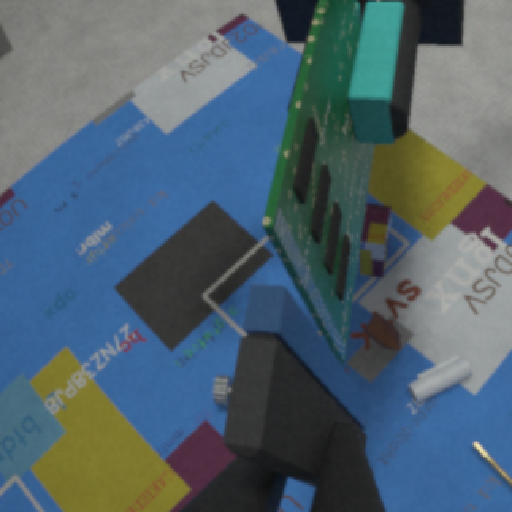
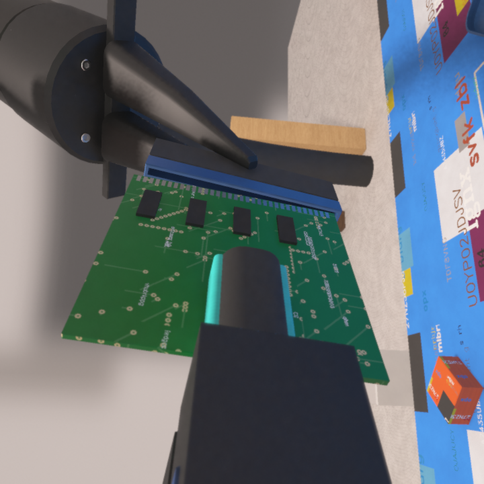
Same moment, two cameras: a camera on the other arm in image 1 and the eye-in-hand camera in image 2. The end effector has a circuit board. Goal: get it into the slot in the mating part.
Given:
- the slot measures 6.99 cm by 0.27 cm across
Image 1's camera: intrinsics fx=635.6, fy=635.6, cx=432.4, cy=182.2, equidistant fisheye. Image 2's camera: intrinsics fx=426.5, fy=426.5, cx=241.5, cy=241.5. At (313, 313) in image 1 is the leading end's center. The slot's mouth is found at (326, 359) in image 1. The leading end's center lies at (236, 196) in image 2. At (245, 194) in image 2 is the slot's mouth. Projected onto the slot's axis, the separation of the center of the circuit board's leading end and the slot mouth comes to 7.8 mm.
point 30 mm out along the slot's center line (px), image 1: (346, 221)
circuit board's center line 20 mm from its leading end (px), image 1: (327, 221)
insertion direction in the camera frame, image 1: [-0.07, 0.84, -0.53]
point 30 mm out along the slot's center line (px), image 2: (246, 243)
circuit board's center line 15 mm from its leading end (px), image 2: (236, 220)
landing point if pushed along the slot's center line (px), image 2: (236, 185)
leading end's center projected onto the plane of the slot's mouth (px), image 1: (307, 352)
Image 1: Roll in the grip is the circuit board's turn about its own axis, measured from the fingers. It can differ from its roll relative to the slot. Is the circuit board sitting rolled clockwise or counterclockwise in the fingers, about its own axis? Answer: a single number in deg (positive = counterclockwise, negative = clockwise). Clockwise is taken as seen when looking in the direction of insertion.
0
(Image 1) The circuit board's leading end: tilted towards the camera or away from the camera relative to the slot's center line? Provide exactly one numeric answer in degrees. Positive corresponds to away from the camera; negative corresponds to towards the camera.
0
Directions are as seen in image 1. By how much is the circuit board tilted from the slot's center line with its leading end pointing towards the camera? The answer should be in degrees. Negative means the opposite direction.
0
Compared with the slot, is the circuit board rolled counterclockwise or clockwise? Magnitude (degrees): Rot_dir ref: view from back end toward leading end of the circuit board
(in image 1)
counterclockwise, 3°
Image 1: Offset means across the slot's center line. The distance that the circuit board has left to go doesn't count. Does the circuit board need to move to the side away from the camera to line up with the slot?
Yes
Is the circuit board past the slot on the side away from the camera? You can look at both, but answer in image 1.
No
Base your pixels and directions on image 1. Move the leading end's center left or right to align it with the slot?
right
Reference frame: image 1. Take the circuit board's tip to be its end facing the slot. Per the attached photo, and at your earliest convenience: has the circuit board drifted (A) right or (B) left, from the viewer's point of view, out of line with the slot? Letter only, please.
B
